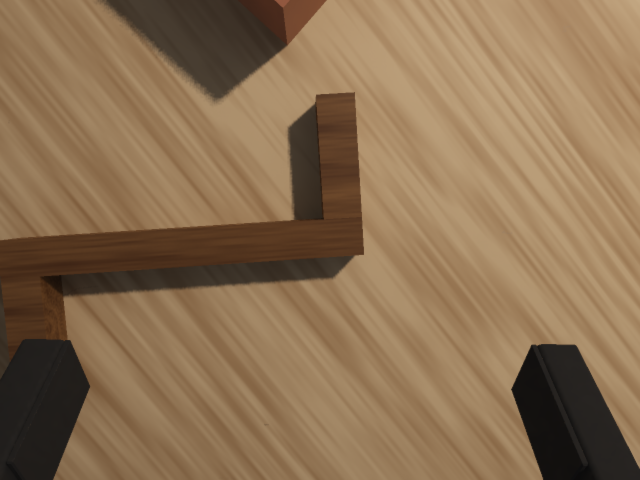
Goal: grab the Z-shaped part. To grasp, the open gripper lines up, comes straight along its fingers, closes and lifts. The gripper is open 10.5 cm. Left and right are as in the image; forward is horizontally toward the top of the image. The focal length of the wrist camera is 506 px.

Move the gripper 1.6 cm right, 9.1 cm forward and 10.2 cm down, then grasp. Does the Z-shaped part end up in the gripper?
No

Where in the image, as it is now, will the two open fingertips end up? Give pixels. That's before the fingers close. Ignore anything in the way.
(218, 77) and (464, 83)

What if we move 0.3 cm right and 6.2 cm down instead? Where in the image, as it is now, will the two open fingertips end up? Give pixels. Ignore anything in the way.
(165, 309) and (456, 312)

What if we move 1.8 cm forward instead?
(78, 287) and (522, 292)
